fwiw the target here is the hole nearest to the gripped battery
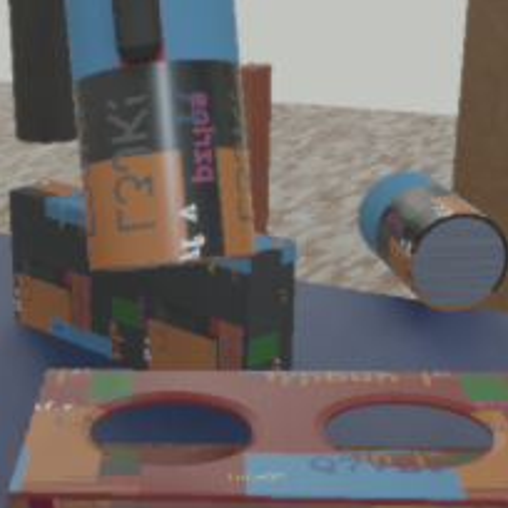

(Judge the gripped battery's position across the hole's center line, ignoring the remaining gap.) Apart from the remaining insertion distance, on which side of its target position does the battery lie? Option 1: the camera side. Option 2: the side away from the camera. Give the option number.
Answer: 2

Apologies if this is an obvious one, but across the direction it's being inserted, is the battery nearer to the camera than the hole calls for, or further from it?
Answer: further

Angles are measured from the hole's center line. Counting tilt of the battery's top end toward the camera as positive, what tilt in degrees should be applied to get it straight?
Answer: 18.4°

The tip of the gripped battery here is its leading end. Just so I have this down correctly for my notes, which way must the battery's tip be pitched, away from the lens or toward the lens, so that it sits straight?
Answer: Away

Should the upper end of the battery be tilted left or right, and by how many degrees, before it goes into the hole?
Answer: Right, 4.7 degrees
